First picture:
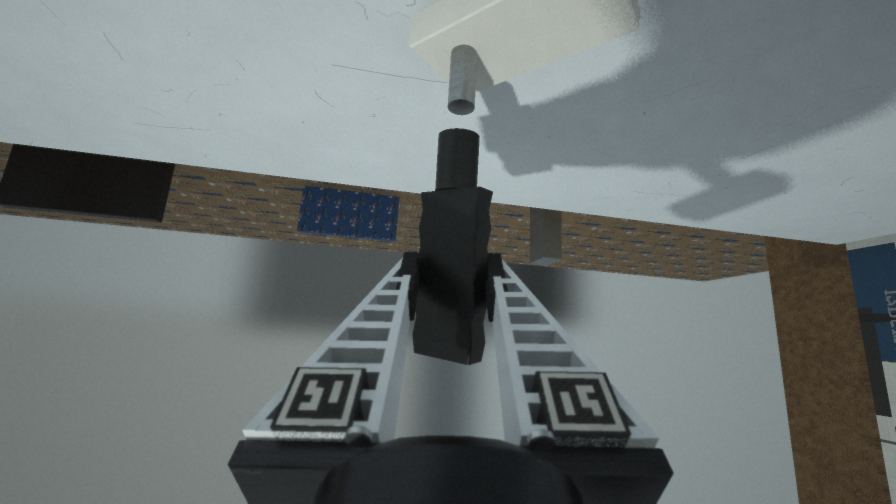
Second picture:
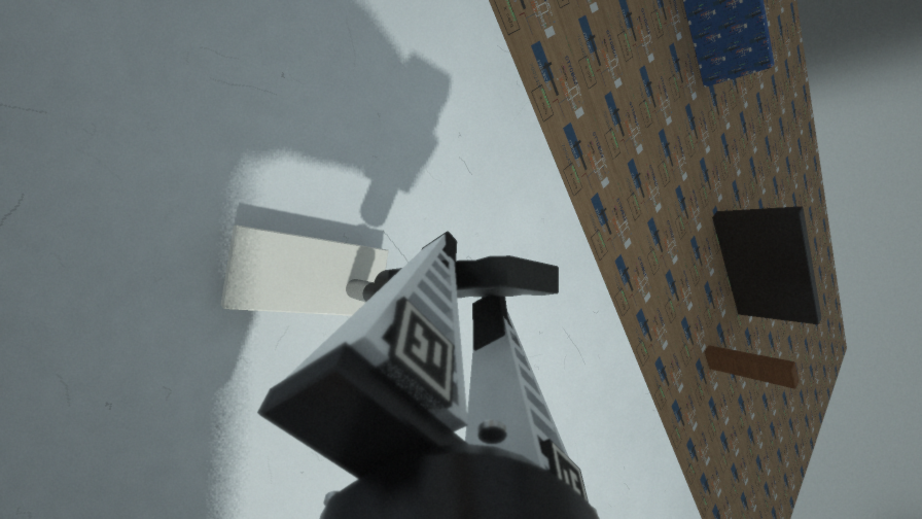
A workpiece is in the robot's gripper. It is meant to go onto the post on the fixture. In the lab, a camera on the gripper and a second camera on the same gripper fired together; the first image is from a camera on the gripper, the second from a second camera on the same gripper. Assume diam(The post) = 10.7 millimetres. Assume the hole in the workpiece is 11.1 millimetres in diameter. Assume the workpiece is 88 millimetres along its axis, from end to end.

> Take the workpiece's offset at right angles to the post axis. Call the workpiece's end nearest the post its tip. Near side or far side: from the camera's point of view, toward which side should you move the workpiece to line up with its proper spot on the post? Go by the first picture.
Near side
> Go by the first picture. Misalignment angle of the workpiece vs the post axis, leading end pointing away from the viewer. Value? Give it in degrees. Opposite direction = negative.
-10
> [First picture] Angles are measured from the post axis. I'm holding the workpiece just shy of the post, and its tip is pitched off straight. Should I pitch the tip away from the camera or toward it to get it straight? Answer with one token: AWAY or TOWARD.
AWAY
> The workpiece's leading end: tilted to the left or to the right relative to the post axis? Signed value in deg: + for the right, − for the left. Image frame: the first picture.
0
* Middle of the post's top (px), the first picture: (461, 107)
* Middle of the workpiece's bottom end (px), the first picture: (459, 135)
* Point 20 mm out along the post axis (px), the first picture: (458, 154)
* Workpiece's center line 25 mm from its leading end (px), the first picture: (455, 197)
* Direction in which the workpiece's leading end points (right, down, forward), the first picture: [0.06, -1.00, 0.05]
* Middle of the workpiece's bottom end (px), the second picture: (388, 286)
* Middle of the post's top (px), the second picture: (373, 293)
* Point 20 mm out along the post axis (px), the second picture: (390, 297)
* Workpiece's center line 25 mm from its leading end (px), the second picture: (418, 284)
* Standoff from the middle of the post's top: 9 mm
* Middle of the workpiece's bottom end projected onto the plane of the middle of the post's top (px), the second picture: (380, 285)
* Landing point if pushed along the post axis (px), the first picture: (460, 115)
